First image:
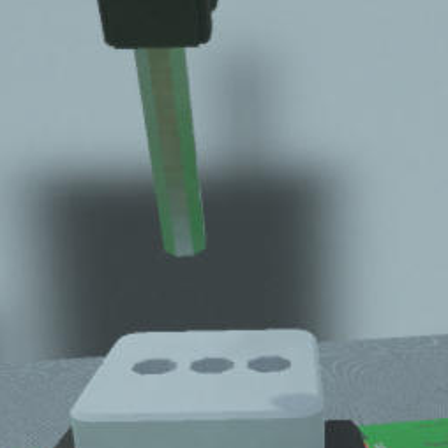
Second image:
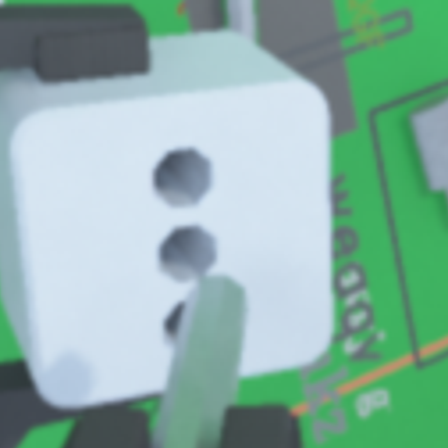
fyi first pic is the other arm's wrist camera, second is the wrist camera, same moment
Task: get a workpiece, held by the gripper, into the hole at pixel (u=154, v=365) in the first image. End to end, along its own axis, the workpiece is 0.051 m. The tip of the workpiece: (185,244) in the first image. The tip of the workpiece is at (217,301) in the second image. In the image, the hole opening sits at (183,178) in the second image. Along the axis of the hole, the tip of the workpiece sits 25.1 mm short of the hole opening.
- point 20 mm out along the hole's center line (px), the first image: (145,269)
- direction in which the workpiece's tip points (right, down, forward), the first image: [0.02, 0.74, 0.67]
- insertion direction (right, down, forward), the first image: [0.03, 0.93, 0.36]
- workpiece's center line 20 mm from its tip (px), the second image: (204,371)
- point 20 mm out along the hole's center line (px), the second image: (223,224)
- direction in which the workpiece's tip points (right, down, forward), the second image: [0.01, -0.41, 0.91]
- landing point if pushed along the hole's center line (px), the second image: (168,236)
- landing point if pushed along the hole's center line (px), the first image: (194,370)
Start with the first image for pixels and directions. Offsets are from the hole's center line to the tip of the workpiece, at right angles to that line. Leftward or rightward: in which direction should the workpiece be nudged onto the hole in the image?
Leftward
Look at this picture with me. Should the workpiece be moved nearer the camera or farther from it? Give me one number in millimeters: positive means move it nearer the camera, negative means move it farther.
-4.2 mm
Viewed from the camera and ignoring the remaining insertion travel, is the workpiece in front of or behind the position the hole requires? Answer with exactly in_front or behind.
in_front
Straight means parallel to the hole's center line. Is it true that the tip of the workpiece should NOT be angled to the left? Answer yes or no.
no
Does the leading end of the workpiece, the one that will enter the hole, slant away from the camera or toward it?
away
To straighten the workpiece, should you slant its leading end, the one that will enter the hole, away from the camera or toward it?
toward
